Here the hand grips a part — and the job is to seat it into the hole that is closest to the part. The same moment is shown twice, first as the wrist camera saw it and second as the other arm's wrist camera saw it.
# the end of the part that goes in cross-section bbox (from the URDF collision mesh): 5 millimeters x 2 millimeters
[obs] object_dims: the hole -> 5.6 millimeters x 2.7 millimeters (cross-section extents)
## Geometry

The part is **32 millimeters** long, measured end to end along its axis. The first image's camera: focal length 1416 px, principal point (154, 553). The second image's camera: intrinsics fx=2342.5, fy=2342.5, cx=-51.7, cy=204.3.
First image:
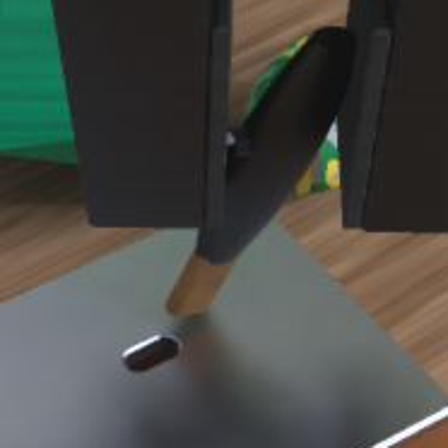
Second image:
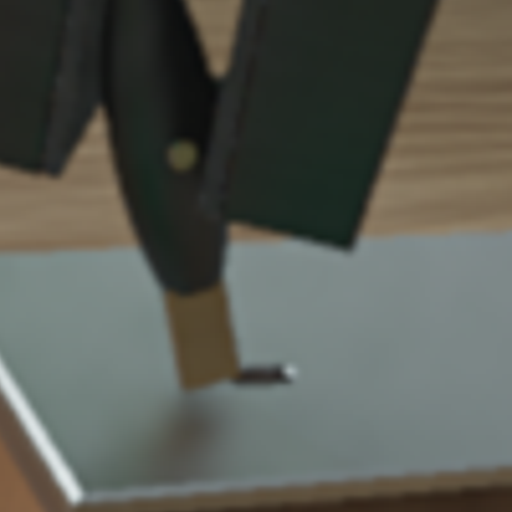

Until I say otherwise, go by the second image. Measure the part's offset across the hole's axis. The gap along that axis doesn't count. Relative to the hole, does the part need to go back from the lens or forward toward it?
Back from the lens, 5 mm.

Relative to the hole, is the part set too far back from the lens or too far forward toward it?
Too far forward toward the lens, 5 mm.

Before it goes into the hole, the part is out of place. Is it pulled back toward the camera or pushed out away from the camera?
Pulled back

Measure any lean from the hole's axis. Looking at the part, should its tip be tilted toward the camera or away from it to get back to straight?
away

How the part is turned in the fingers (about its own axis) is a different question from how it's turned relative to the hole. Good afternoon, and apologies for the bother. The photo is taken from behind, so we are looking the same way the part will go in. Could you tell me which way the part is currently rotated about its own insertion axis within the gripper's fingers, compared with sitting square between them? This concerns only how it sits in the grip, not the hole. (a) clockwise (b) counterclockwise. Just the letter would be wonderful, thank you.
b

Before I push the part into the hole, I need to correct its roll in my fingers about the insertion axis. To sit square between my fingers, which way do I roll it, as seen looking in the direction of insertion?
Clockwise

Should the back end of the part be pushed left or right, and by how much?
Right, 20°

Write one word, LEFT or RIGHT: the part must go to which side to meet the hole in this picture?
RIGHT
